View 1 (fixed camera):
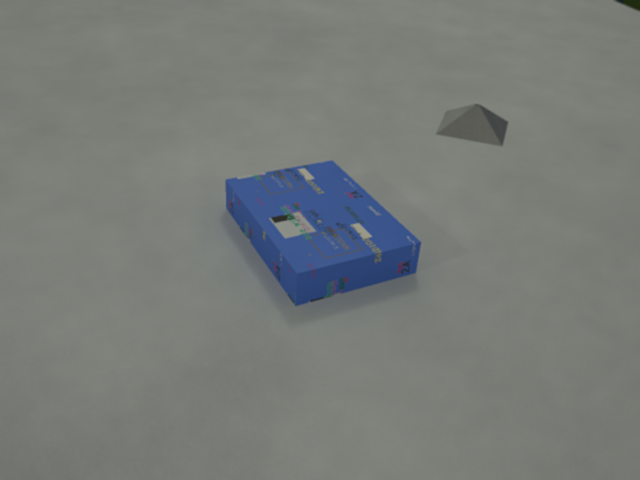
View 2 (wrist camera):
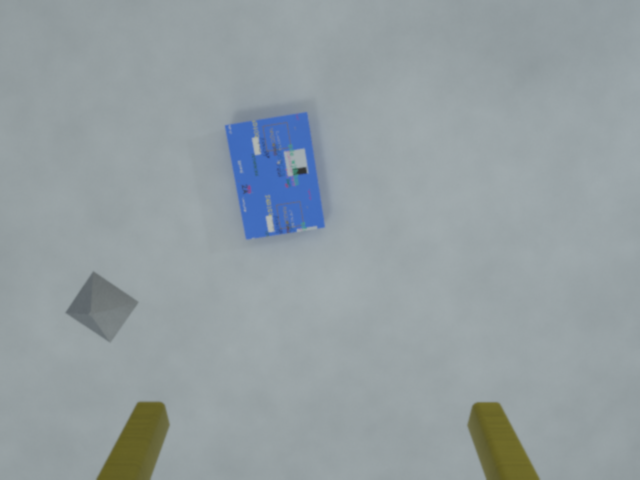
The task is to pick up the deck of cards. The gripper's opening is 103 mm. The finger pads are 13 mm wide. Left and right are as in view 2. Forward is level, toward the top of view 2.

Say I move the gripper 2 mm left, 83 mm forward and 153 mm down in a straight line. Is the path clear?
Yes
